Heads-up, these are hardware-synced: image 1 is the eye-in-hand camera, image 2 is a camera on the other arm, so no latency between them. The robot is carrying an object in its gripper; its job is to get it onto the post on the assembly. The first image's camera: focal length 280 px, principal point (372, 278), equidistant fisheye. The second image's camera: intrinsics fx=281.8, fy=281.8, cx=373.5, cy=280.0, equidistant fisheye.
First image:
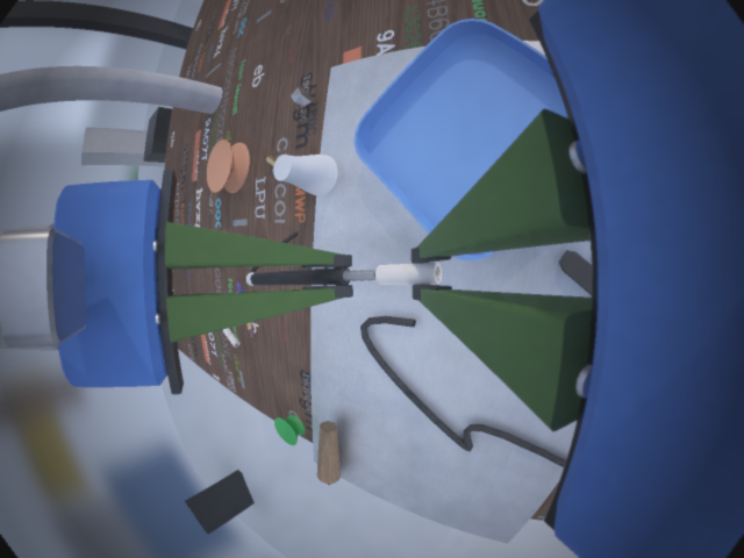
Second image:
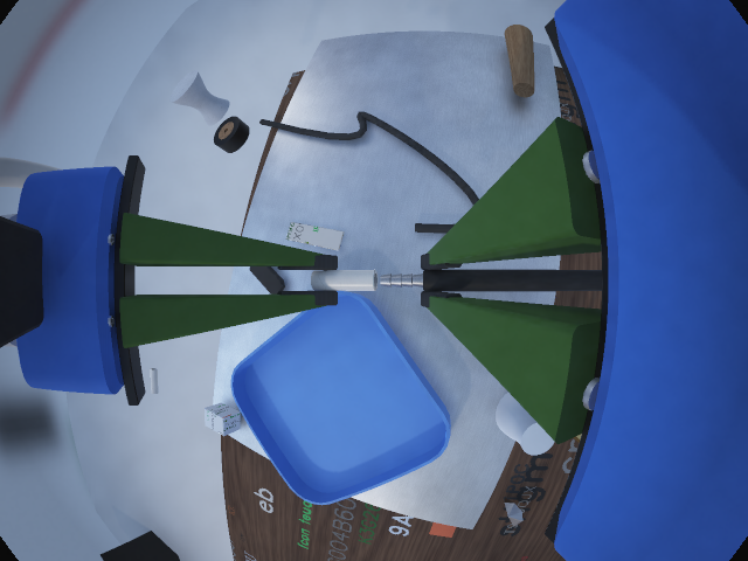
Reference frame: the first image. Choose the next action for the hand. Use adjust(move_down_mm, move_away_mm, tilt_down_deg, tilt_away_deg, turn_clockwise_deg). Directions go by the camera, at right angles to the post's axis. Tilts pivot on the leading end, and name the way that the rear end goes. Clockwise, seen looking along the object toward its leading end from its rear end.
adjust(-0.1, 0.0, 0, 0, 0)
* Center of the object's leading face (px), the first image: (380, 275)
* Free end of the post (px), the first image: (376, 275)
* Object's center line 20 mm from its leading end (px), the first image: (413, 273)
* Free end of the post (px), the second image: (381, 280)
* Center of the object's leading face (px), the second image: (375, 280)
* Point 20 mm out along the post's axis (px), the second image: (343, 280)
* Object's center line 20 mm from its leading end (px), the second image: (338, 280)
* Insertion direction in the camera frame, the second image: [0.97, 0.00, -0.23]
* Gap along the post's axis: 0.3 cm
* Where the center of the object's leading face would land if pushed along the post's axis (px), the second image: (381, 280)
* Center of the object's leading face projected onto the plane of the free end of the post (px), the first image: (376, 275)
